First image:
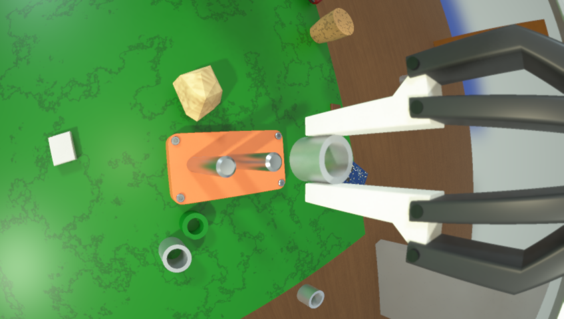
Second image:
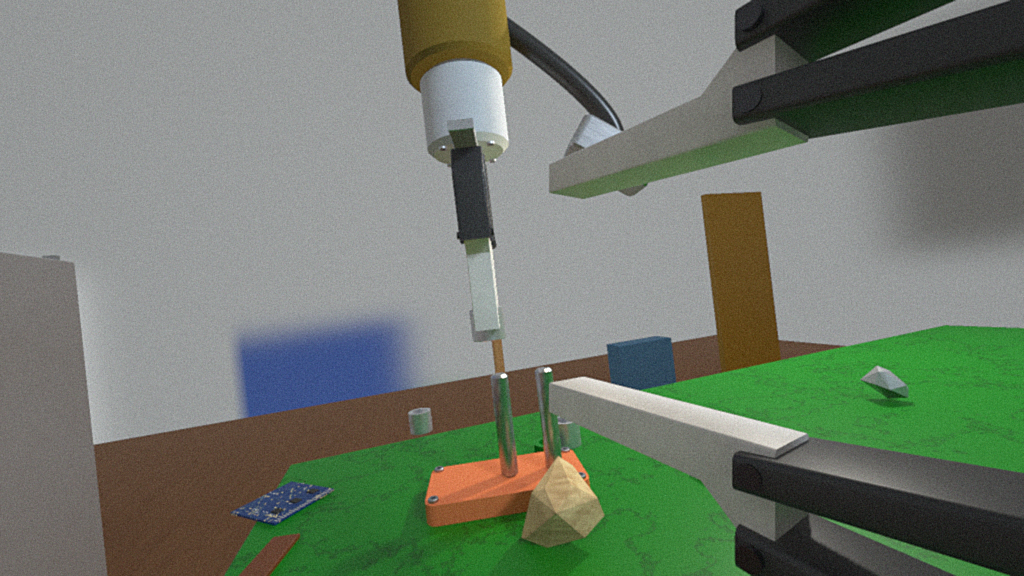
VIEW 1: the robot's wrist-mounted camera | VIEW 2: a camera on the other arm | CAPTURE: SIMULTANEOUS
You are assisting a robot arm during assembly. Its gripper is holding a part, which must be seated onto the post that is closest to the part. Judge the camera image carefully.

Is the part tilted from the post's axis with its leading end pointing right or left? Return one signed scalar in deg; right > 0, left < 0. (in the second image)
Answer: 0

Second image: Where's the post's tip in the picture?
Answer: x=498, y=374

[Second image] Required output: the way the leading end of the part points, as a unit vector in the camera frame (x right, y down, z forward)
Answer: [0.12, 0.99, -0.02]

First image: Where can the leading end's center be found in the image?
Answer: x=306, y=159

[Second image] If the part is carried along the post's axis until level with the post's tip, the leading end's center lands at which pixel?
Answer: x=493, y=375

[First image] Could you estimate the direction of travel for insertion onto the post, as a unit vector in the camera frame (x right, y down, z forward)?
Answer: [-0.57, 0.00, 0.82]

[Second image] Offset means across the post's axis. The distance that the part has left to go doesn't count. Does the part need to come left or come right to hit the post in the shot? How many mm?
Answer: Right, 3.5 mm

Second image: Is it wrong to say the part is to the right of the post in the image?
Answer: Yes

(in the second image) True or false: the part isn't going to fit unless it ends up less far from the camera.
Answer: False

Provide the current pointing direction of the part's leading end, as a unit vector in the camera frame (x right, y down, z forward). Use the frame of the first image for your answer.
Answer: [-0.58, -0.01, 0.82]

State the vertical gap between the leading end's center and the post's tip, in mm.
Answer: 24.5 mm

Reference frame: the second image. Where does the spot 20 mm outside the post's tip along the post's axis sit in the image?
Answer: x=495, y=344

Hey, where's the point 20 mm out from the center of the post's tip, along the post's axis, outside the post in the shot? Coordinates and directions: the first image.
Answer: x=296, y=162

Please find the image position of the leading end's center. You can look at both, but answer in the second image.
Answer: x=489, y=339

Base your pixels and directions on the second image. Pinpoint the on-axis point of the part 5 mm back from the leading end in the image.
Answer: x=488, y=331

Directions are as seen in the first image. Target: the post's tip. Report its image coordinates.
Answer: x=275, y=162

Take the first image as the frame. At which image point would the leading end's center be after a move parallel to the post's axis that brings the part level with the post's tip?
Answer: x=280, y=159
